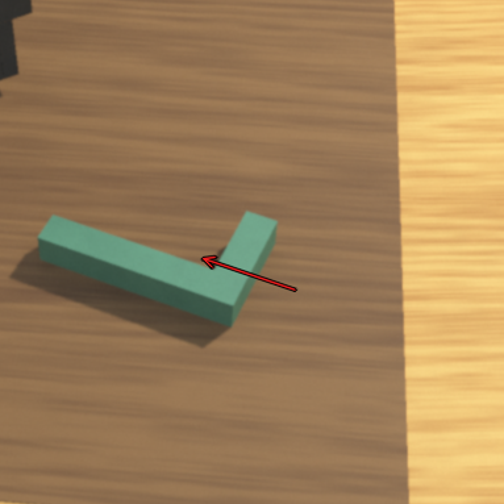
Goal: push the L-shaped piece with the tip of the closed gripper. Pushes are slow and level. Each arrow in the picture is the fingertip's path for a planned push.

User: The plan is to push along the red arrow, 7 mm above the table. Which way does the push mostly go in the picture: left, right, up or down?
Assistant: left

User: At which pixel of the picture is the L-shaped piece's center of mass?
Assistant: (170, 265)

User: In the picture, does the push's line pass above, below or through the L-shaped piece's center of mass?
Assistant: Above it

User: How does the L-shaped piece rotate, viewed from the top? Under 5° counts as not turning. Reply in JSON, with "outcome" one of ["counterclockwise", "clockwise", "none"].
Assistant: {"outcome": "counterclockwise"}
